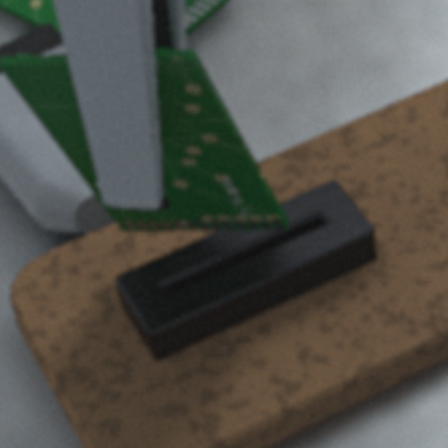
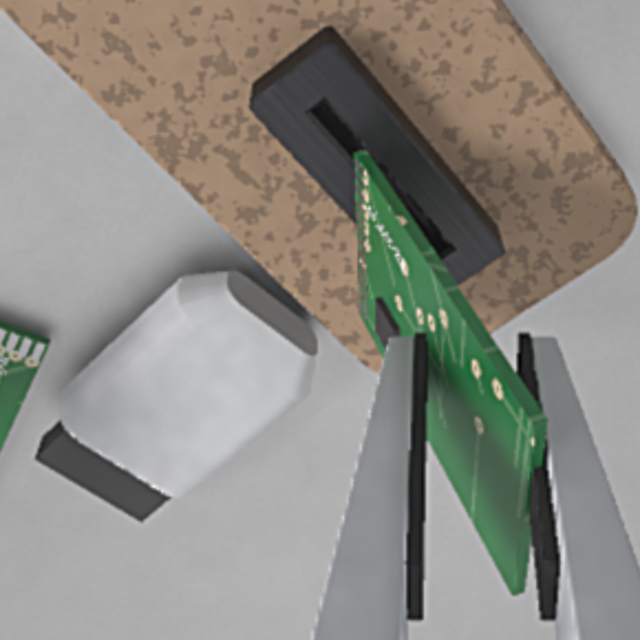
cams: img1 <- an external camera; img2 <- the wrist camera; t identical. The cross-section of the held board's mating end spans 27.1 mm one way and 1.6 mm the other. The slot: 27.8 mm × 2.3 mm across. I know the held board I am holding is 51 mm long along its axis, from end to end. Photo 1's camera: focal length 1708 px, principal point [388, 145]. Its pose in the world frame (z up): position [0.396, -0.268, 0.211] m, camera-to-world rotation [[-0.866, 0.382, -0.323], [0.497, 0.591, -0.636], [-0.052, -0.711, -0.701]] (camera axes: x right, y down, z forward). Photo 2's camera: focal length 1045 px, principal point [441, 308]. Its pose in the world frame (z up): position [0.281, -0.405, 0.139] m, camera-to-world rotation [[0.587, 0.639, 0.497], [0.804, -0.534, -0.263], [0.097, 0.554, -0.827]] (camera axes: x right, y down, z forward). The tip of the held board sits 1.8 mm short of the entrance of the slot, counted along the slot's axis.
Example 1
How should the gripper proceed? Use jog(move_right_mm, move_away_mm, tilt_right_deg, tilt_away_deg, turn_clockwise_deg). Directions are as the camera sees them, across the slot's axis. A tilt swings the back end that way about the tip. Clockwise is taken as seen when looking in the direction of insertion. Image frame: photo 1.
jog(5.5, -5.2, 11, 15, -36)
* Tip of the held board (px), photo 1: [205, 226]
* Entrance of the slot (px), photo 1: [245, 252]
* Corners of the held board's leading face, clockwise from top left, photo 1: [124, 223], [289, 220], [288, 230], [123, 232]
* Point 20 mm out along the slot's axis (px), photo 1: [230, 162]
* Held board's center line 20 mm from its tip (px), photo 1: [167, 168]
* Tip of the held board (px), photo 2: [361, 236]
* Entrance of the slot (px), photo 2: [384, 184]
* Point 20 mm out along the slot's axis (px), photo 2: [393, 261]
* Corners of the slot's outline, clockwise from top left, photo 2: [310, 113], [324, 103], [451, 249], [438, 257]
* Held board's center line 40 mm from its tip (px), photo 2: [483, 438]
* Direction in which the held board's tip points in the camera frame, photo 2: [-0.38, -0.60, 0.70]
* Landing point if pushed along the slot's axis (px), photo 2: [361, 230]
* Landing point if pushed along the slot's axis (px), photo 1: [206, 234]
